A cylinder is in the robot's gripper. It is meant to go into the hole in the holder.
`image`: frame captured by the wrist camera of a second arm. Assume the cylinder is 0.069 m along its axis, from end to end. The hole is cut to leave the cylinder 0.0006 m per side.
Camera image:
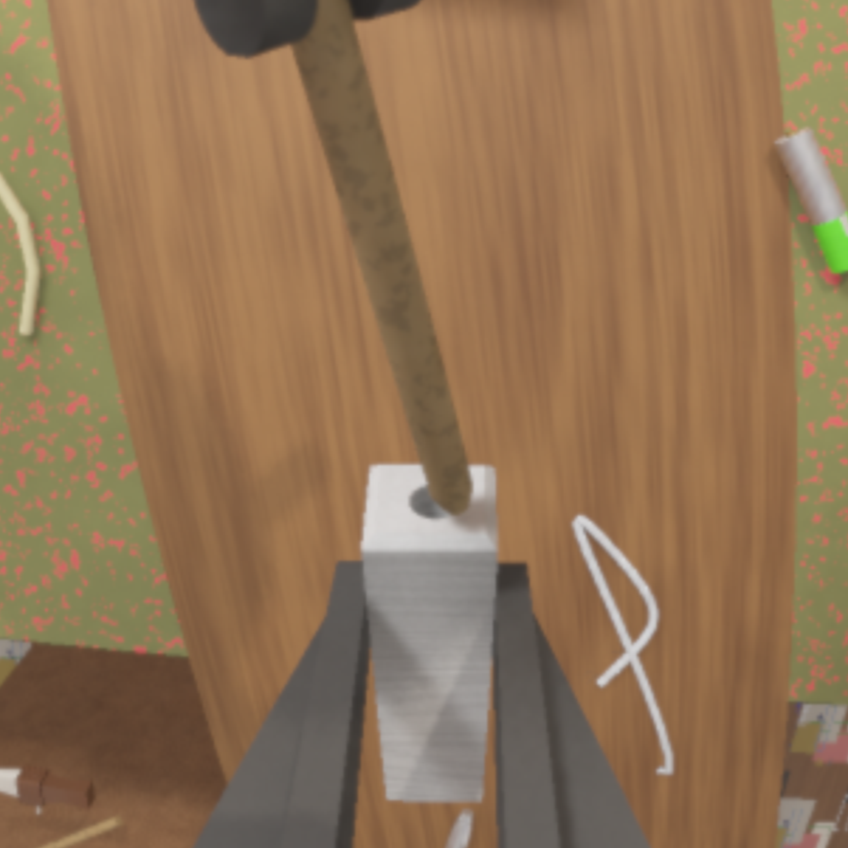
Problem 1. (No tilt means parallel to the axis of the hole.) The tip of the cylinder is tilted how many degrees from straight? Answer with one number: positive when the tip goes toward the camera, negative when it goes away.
-7°
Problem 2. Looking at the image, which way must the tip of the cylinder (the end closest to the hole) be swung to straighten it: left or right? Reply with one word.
left
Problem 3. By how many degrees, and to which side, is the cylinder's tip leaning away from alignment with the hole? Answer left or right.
11 degrees, right
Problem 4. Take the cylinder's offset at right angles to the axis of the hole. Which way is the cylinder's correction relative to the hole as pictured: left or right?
Left
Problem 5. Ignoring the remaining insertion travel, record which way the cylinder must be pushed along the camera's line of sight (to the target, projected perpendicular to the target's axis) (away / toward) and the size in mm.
Away, 3.3 mm
